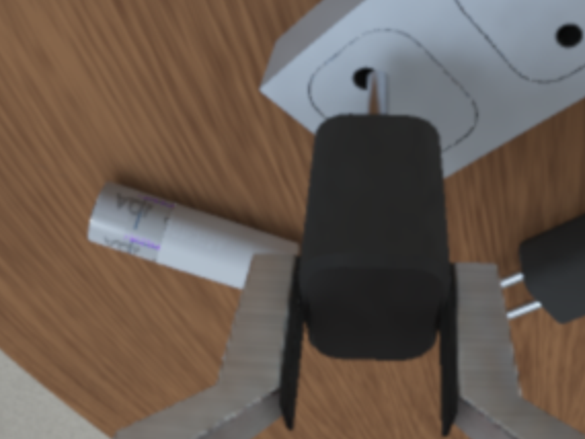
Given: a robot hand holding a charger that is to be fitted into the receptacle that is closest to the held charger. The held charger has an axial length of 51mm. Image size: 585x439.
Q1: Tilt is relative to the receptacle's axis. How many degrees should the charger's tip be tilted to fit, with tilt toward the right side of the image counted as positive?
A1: 2°

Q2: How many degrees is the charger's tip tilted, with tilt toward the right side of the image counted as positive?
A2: -2°

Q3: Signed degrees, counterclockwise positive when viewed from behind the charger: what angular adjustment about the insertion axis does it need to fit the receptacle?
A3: +44

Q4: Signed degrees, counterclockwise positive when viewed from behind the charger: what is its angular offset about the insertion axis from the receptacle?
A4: -44

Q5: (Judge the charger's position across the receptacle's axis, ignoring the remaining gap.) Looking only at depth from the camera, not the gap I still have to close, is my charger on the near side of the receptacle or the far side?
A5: It's on the near side.

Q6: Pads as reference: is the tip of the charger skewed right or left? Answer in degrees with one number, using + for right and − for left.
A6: -1

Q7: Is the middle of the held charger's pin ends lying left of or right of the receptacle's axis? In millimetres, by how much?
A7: 4 mm left

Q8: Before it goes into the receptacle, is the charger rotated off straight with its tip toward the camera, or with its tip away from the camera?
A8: It's rotated with its tip toward the camera.

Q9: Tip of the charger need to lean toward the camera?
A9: No
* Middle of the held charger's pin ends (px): [377, 111]
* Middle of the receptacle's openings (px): [394, 104]
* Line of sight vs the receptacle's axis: 35°
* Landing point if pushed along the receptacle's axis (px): [378, 90]
